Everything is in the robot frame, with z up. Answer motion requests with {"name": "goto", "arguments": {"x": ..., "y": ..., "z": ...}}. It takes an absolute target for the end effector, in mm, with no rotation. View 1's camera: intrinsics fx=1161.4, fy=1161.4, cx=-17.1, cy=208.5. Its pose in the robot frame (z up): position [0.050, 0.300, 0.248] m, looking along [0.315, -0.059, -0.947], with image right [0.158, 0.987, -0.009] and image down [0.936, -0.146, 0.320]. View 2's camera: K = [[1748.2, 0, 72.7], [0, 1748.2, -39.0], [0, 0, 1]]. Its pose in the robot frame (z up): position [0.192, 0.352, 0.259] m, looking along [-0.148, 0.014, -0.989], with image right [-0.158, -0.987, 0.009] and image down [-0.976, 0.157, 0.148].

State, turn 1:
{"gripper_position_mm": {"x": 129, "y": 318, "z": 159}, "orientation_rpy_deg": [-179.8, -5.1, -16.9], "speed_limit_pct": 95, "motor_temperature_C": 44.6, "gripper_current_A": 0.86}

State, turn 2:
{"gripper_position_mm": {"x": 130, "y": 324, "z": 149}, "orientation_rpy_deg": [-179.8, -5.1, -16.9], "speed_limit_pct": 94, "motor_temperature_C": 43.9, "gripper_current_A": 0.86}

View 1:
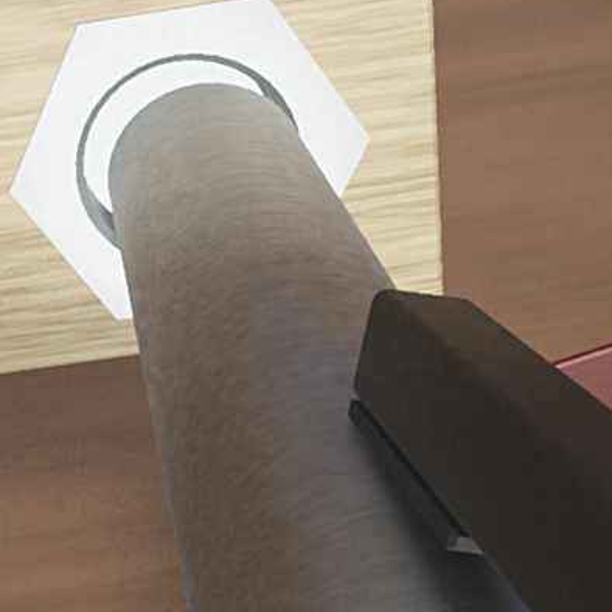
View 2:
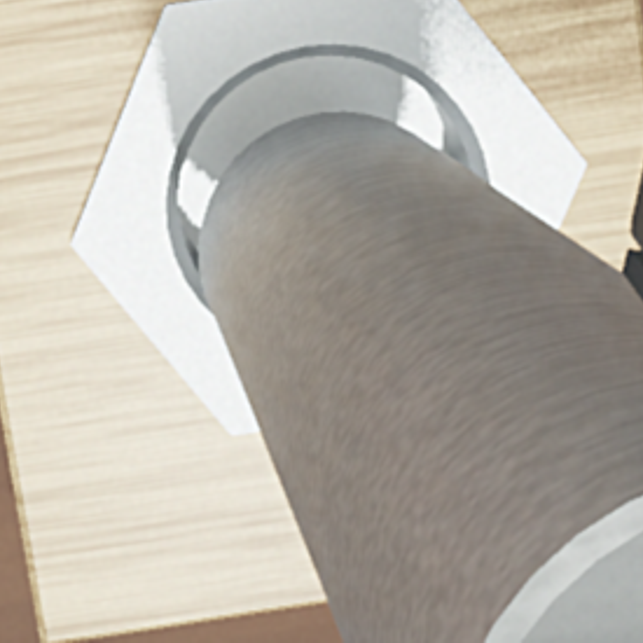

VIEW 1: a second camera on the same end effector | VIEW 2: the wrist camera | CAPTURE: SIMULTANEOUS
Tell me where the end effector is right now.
{"x": 130, "y": 324, "z": 149}

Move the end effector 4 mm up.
{"name": "goto", "arguments": {"x": 130, "y": 324, "z": 153}}

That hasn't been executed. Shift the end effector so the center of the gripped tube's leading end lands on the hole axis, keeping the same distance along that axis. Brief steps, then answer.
Now at {"x": 130, "y": 324, "z": 149}
Move by {"x": 2, "y": -1, "z": 0}
x: 130 + 2 = 132
y: 324 - 1 = 323
z: 149 + 0 = 149
Final answer: {"name": "goto", "arguments": {"x": 132, "y": 323, "z": 149}}
